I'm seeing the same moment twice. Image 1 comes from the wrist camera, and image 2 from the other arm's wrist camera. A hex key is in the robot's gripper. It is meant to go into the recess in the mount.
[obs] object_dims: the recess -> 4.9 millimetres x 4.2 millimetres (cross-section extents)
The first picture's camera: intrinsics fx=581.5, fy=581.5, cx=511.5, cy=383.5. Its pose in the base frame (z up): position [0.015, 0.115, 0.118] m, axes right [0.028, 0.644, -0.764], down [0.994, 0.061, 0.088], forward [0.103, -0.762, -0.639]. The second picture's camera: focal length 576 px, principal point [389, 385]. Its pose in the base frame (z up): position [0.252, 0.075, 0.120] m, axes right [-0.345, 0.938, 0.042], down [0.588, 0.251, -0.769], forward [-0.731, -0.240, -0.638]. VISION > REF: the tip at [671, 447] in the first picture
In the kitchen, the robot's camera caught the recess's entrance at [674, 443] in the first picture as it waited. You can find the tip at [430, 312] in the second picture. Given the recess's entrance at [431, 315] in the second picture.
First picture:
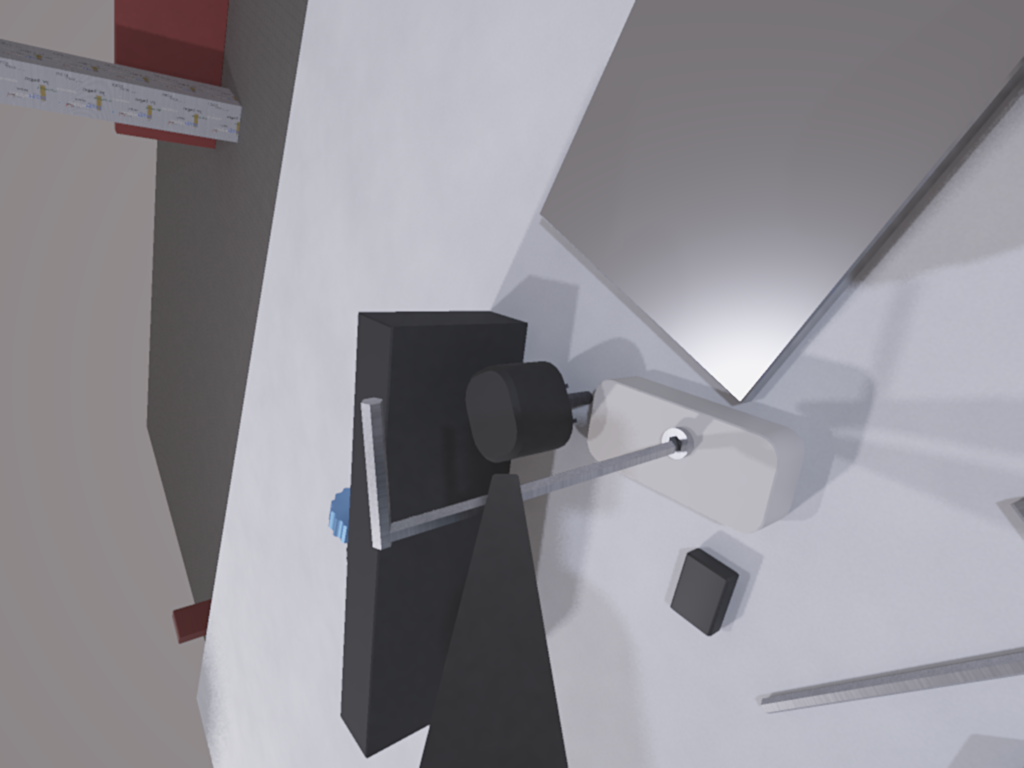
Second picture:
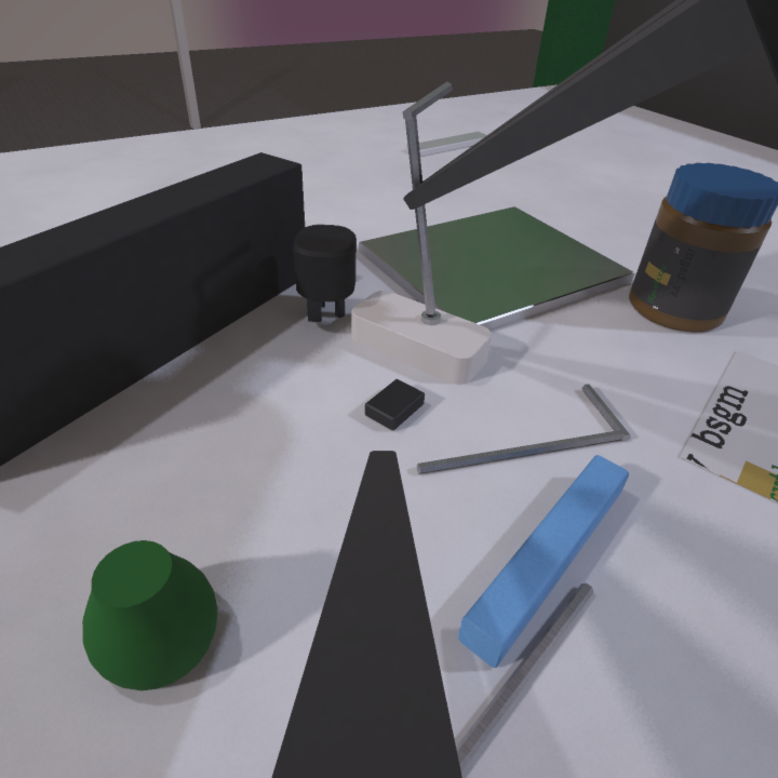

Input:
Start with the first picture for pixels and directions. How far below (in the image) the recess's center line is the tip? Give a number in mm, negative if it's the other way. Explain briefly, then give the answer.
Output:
Tip at [671, 447], recess at [674, 443]
Gap along the axis ≈ 1.7 mm
Pushed straight in, it lands at [674, 446]
Its miss has a component of 2.7 px toward the bottom of the picture
Scale that way ≈ 3.78 px/mm
Offset = 2.7 / 3.78 = 0.7 mm
So: 0.7

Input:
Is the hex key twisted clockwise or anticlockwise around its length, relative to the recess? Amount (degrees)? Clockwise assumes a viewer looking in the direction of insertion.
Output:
2° anticlockwise

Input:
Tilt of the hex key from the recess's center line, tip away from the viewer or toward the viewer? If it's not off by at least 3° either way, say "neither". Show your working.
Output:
If it were straight, the hex key would be seen about 36° from end-on
It's seen about 47° from end-on
Its rear end leans 47 - 36 = 11° away from the viewer, so its tip points toward the viewer
So: toward

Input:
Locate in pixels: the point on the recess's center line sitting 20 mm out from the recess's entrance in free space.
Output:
[627, 456]

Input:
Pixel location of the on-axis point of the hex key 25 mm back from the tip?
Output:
[598, 469]

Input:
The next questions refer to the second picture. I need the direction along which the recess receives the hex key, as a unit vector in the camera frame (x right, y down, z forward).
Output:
[-0.04, 0.77, 0.64]

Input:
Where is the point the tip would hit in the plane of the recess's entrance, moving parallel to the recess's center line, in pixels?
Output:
[430, 315]
